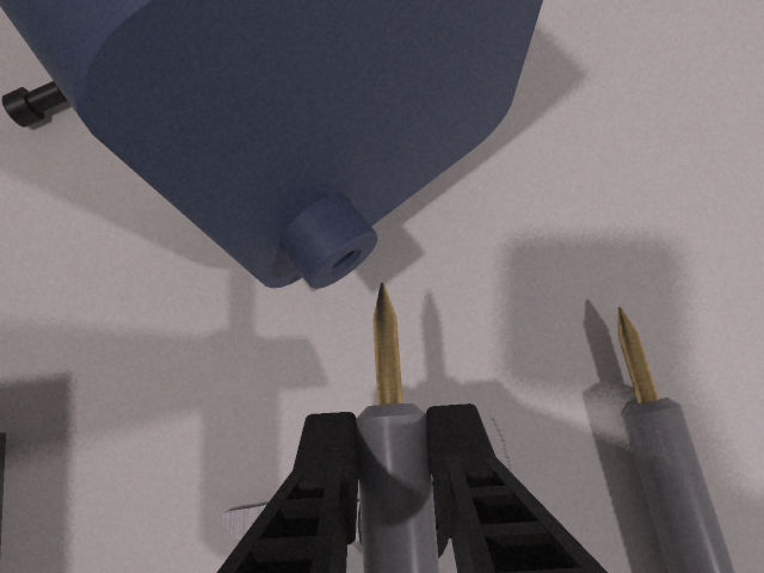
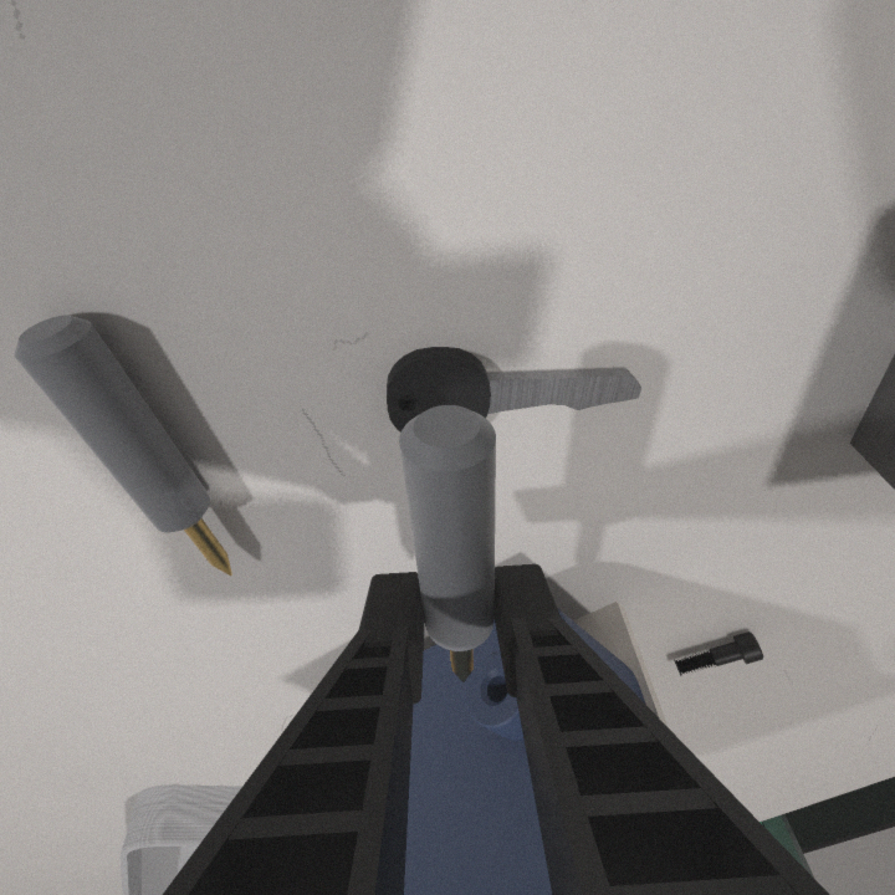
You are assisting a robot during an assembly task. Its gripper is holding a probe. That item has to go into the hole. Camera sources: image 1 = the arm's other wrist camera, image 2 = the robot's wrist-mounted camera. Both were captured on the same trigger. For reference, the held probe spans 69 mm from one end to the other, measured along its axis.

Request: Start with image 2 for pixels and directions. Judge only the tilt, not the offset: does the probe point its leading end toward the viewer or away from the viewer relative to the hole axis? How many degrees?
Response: 27° away

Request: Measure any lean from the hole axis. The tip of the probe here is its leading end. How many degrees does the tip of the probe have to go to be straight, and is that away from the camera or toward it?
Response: 27°, toward the camera

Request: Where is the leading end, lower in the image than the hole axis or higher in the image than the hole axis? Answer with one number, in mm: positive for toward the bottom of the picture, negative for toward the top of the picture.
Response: 2

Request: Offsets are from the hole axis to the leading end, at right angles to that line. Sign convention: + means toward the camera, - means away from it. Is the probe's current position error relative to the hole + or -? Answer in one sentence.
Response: The error is -.

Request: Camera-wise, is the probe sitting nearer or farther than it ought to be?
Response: farther

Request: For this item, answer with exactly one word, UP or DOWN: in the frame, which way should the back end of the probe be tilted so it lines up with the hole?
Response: DOWN

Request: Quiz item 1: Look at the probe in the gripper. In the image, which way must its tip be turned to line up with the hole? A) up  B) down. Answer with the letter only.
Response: A
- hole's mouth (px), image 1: (345, 262)
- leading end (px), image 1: (382, 283)
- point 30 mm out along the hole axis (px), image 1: (447, 390)
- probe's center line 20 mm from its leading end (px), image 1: (389, 392)
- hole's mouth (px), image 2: (494, 687)
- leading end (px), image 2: (463, 681)
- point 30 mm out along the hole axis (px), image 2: (404, 633)
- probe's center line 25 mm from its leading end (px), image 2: (459, 616)
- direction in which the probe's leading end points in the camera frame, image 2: [0.05, 0.74, 0.67]
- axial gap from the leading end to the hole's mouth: 8 mm
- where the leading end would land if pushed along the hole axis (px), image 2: (483, 692)
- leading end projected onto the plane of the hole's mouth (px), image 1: (357, 252)
